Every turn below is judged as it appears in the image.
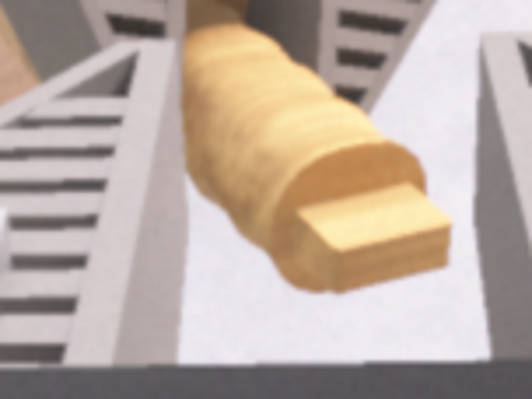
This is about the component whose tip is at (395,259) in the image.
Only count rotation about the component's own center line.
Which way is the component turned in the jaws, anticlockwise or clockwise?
anticlockwise
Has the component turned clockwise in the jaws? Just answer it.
no
